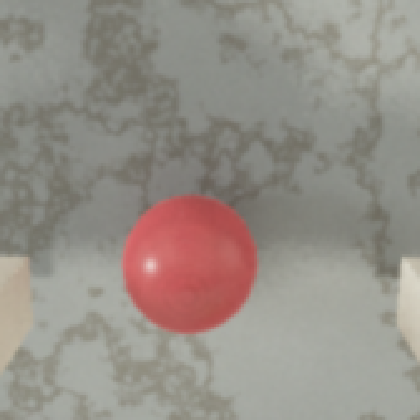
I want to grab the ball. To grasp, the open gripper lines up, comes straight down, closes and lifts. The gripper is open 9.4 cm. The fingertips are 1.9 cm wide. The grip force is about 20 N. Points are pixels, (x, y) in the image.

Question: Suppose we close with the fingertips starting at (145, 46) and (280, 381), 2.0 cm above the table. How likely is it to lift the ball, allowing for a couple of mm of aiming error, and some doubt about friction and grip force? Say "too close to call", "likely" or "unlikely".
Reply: likely
